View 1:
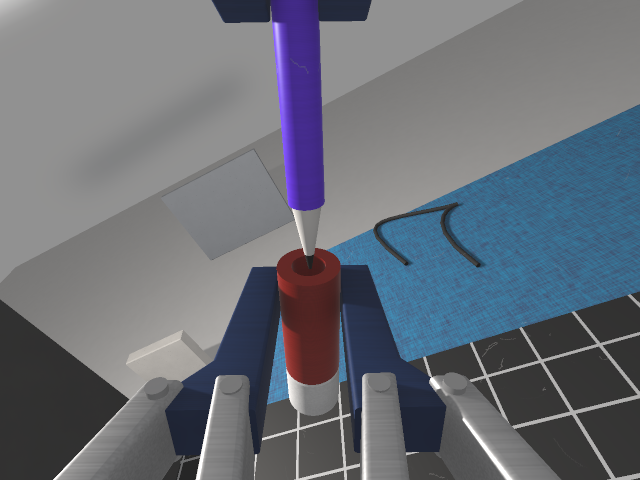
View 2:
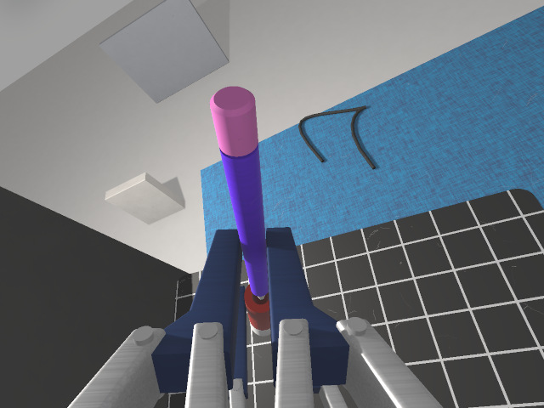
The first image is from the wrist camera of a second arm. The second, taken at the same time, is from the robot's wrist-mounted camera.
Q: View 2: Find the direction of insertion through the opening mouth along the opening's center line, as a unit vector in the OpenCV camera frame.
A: [0.01, 0.57, 0.82]

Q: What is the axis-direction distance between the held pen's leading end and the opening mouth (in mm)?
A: 1 mm

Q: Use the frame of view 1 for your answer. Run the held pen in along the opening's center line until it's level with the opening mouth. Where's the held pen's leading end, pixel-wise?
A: (310,271)

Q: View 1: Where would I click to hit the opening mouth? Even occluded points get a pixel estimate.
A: (308,265)

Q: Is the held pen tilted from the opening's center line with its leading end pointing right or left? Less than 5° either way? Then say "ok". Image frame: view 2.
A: ok

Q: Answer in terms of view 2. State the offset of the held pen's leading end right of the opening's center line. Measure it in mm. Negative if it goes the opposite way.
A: 0

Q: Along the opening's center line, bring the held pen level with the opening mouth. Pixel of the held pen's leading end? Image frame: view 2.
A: (262,300)

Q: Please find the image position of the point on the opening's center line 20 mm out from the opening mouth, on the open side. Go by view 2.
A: (259,283)

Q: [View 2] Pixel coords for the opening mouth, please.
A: (260,295)

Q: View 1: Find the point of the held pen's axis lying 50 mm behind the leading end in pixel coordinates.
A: (300,92)

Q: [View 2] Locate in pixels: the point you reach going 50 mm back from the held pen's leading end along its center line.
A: (257,266)

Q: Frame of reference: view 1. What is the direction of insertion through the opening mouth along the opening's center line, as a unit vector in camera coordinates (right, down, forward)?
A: [0.02, 0.85, 0.53]

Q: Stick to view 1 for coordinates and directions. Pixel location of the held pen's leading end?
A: (310,268)

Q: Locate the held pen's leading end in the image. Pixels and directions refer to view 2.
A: (262,300)

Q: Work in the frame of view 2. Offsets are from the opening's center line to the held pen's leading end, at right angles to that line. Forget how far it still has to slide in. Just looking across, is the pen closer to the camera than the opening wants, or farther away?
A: closer

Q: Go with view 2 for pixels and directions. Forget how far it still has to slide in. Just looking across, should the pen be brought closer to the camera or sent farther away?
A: farther away

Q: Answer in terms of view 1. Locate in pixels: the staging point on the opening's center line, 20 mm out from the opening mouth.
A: (306,207)

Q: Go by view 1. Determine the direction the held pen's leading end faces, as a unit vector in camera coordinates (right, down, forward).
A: [0.04, 0.85, 0.53]
